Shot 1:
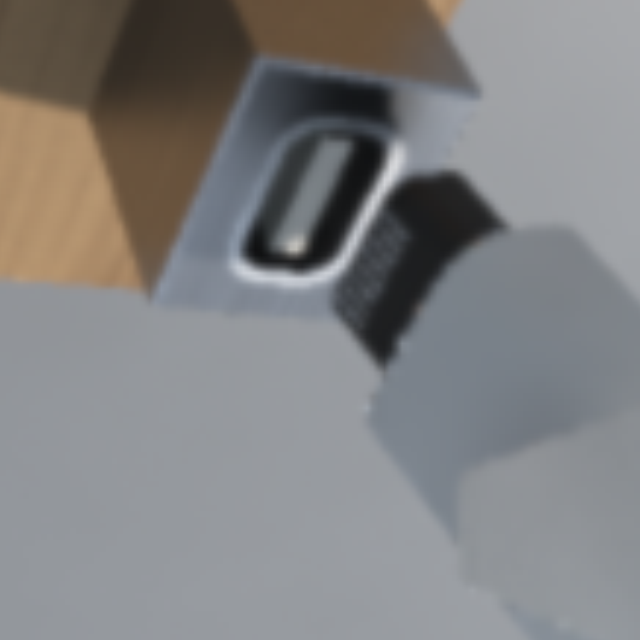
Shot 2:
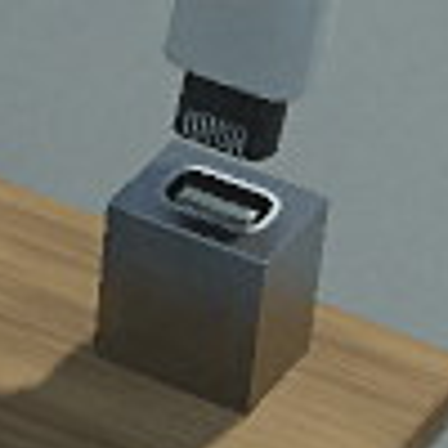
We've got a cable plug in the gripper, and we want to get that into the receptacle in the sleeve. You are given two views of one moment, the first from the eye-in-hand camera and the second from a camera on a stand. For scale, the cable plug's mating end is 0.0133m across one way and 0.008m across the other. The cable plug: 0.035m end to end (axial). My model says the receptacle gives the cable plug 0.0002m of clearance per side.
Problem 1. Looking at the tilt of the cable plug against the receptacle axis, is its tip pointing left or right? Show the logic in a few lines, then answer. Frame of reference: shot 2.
Tip at (224, 141)
10 mm back along its center line: (241, 67)
If it were straight, that would be at (231, 74)
The difference has a component of 8.7 px right
At about 7.86 px/mm, that's 8.7 / 7.86 = 1.1 mm
Its back end leans asin(1.1 / 10) = 6° that way, so its tip points left
Answer: Left
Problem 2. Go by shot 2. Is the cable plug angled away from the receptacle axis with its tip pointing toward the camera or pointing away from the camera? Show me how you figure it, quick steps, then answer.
Tip at (224, 141)
10 mm back along its center line: (241, 67)
If it were straight, that would be at (231, 74)
The difference has a component of 11.3 px away from the camera
At about 4.37 px/mm, that's 11.3 / 4.37 = 2.6 mm
Its back end leans asin(2.6 / 10) = 15° that way, so its tip points toward the camera
Answer: Toward
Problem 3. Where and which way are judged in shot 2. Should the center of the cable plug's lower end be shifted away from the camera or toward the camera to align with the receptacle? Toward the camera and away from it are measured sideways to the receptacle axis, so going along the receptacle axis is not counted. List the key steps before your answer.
Shot 2: tip at (224, 141), receptacle at (218, 198)
Shot 1: tip at (395, 241), receptacle at (314, 203)
Let g be the gap along the axis, d the offset away from shot 2's camera, and s the offset to the right in shot 2
s ≈ -0.1 mm
In shot 2 it looks 7.1 mm out along the axis: 0.83 g + 0.56 d = 7.1
In shot 1 it looks 4.2 mm across the axis (right is positive): 0.96 d - 0.27 s = 4.2
Solving: g = 5.6 mm, d = 4.3 mm
Answer: Toward
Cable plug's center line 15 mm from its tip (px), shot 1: (517, 387)
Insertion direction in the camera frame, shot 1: [-0.32, -0.76, 0.56]
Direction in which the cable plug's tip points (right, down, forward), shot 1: [-0.55, -0.73, 0.40]
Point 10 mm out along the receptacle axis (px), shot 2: (226, 132)
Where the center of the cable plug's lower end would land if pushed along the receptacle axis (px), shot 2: (220, 179)
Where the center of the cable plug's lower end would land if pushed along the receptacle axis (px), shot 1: (371, 190)
